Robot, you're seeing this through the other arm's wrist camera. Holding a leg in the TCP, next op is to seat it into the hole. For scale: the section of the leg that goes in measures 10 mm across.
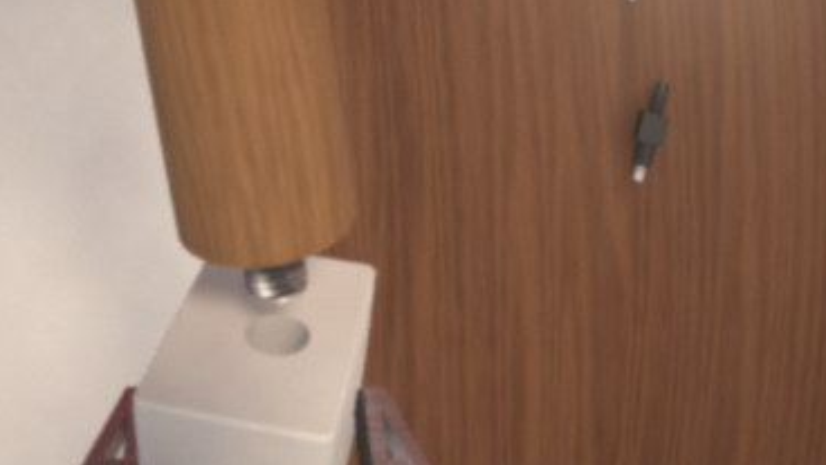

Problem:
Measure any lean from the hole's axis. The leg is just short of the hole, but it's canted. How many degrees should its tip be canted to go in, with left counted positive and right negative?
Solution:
+9.6°

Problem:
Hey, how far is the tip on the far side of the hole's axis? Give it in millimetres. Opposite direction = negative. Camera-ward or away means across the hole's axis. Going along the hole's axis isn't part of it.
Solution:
2

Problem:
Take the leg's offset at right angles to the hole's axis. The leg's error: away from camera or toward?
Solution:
Away from the camera.

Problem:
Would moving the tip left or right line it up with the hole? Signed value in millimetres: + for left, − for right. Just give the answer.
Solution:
0

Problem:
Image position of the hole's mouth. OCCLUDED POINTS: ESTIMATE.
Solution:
(277, 334)

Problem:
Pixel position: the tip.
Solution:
(277, 287)

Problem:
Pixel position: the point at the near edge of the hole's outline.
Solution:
(276, 356)

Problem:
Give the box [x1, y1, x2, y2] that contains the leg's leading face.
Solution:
[248, 269, 307, 305]

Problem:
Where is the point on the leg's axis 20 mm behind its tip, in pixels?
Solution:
(260, 177)

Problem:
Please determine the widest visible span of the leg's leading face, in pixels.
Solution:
60 px

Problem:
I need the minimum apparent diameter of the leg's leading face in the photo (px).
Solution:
34 px

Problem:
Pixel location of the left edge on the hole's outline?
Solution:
(244, 333)

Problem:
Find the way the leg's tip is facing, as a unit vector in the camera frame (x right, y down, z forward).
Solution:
[0.15, 0.79, 0.59]

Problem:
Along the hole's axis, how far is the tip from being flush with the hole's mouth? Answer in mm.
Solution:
8 mm

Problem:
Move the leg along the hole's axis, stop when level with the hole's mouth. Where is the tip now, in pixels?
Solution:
(276, 327)

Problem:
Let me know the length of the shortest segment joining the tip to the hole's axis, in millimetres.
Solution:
2 mm
